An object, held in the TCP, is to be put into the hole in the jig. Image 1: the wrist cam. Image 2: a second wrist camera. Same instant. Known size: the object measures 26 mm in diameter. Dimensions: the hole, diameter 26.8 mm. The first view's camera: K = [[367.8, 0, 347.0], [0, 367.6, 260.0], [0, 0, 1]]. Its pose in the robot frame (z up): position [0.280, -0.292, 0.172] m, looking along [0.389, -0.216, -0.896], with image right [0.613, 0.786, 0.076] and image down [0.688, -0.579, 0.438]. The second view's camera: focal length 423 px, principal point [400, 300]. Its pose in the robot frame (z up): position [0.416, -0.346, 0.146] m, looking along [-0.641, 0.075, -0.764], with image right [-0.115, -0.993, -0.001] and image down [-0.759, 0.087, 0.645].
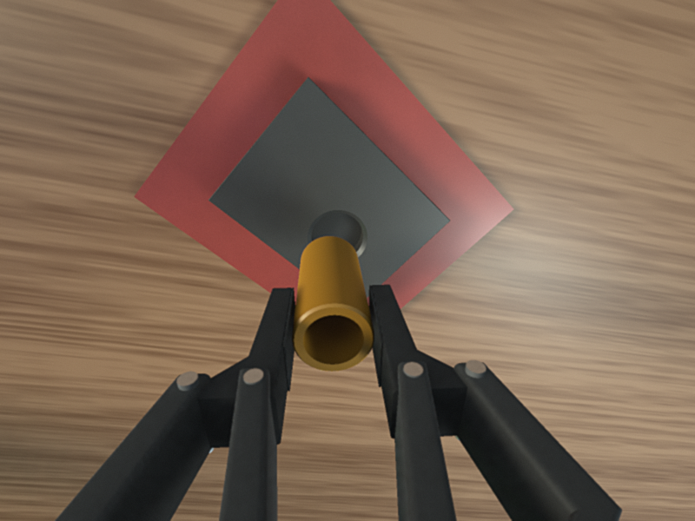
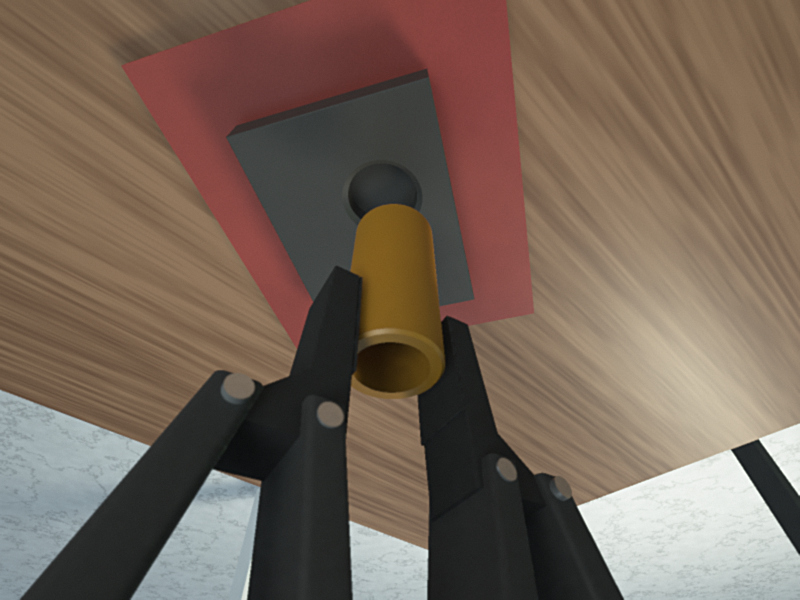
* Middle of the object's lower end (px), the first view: [329, 263]
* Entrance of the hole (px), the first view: [337, 238]
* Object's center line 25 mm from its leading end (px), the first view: [331, 290]
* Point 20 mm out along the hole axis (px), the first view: [339, 255]
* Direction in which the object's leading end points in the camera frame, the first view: [-0.07, -0.42, 0.90]
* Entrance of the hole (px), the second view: [382, 199]
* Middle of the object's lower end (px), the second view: [394, 238]
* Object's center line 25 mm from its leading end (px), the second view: [393, 285]
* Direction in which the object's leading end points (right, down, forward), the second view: [0.00, -0.66, 0.75]
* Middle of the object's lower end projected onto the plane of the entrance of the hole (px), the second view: [394, 203]
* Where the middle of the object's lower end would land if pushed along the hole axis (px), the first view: [328, 240]
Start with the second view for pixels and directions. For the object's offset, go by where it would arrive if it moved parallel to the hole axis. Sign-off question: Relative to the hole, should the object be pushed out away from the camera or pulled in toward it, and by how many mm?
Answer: In toward the camera, 1.4 mm
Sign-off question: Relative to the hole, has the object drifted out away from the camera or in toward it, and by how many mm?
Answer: Out away from the camera, 1.4 mm
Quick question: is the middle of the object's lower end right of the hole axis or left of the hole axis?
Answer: Right
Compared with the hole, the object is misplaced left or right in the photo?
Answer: Right
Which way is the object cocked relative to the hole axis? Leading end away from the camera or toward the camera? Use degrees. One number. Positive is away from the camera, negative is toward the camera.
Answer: -1
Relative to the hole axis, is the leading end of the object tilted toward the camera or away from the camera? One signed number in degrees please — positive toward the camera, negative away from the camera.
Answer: +1
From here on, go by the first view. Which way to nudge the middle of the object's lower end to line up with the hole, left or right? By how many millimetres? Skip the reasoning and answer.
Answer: Right, 5.0 mm
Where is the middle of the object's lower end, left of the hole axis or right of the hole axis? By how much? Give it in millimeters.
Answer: Left, 5.0 mm
